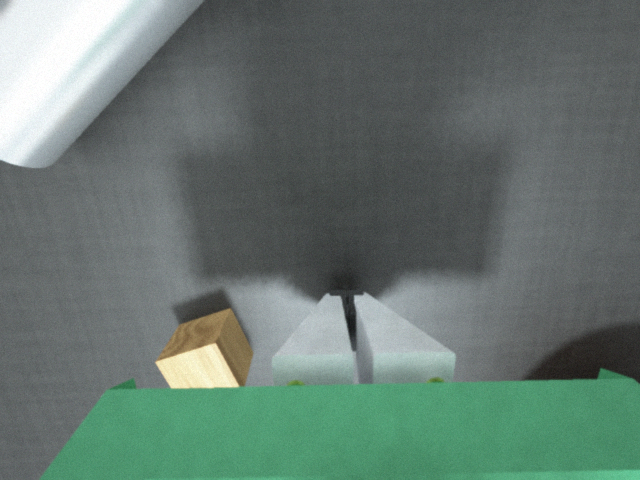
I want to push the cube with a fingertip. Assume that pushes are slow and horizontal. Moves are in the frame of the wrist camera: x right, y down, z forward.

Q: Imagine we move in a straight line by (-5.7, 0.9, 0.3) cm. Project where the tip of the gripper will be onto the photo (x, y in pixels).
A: (217, 325)

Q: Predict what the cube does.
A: It slides, and turns counterclockwise by about 20° (seen from above).
